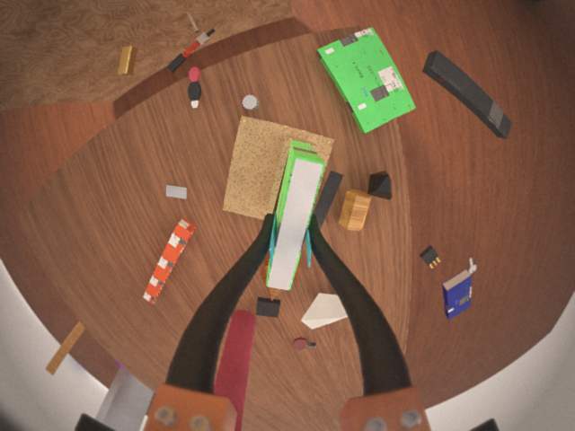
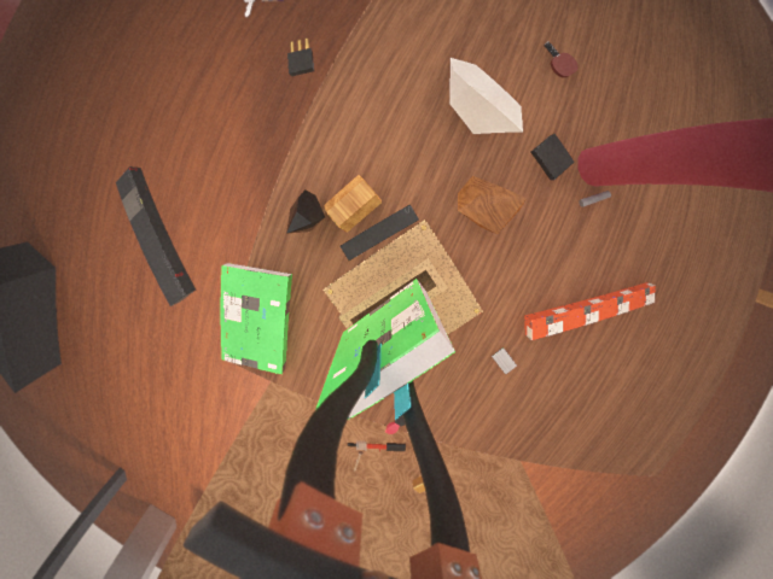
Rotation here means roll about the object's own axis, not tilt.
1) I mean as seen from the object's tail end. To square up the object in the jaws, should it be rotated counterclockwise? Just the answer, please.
yes
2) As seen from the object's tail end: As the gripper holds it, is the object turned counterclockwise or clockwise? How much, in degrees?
clockwise, 12 degrees
